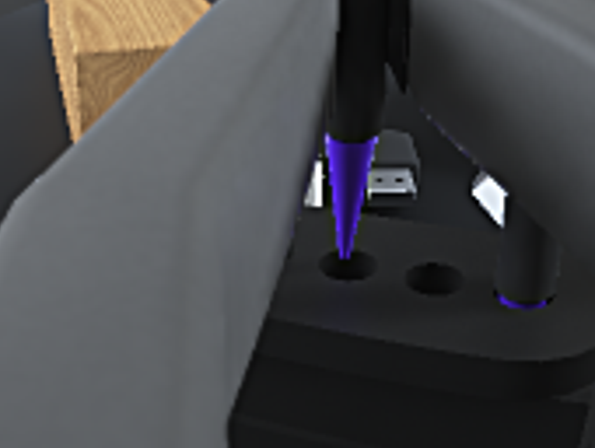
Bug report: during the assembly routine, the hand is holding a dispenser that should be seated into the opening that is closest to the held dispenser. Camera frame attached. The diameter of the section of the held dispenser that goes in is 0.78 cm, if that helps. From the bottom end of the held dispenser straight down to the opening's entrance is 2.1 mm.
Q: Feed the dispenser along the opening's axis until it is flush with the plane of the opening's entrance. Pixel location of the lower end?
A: [344, 266]

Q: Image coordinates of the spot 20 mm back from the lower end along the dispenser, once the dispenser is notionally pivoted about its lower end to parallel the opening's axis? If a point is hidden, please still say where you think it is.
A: [348, 142]

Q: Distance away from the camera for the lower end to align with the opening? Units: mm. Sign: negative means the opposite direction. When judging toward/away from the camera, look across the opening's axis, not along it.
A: 0.4

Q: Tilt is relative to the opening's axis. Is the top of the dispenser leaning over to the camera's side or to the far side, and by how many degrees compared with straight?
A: To the camera's side, 5 degrees.

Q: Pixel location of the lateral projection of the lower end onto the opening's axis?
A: [348, 254]

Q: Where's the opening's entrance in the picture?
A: [348, 264]
